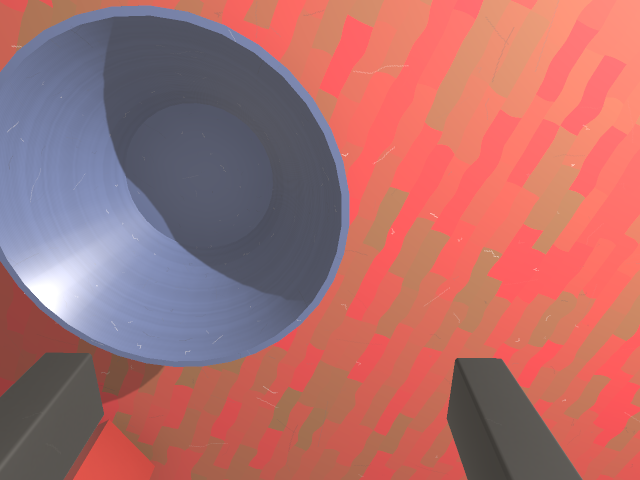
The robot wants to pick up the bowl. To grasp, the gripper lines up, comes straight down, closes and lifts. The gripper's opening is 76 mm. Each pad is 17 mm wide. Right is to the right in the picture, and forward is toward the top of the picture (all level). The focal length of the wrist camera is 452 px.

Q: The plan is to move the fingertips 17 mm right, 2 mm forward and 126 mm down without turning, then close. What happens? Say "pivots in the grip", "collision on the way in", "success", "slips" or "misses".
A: pivots in the grip

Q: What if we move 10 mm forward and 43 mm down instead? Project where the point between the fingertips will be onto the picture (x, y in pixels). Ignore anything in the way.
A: (287, 262)

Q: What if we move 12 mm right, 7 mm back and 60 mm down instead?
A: (328, 287)

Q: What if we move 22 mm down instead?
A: (282, 331)
